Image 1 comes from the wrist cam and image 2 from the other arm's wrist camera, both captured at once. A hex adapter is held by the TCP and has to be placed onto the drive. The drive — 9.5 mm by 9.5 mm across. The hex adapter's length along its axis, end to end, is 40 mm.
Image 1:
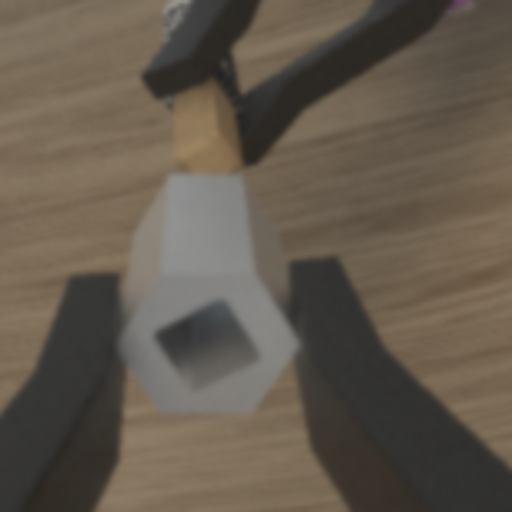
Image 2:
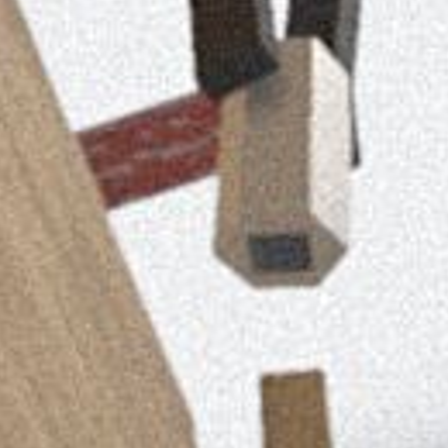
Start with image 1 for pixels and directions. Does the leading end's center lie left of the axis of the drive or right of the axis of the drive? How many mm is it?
left, 1.4 mm

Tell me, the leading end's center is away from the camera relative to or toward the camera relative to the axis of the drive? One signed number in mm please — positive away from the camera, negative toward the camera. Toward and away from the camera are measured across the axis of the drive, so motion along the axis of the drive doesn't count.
1.0

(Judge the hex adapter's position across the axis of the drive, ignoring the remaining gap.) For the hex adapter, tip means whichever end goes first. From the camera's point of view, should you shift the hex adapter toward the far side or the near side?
The near side

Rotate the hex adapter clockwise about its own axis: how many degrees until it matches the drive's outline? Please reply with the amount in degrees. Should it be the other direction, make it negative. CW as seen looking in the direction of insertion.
-2

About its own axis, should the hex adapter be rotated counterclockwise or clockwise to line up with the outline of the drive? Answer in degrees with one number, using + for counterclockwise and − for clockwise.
2

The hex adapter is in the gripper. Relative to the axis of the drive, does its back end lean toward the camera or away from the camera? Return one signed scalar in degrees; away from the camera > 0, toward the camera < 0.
-6

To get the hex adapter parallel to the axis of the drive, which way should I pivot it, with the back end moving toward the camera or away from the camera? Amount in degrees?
away, 6 deg

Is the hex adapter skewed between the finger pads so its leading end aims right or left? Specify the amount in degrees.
right, 1 deg
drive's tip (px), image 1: [209, 165]
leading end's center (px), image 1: [205, 232]
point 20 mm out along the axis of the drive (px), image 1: [213, 211]
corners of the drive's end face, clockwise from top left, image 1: [178, 159], [215, 137], [239, 170], [202, 192]
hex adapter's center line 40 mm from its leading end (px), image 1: [207, 344]
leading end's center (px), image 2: [280, 254]
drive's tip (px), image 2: [292, 382]
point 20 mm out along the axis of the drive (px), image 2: [283, 272]
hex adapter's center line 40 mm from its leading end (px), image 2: [286, 81]
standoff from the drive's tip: 25.3 mm
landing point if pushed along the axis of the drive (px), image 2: [291, 389]
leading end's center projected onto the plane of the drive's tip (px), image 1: [201, 170]
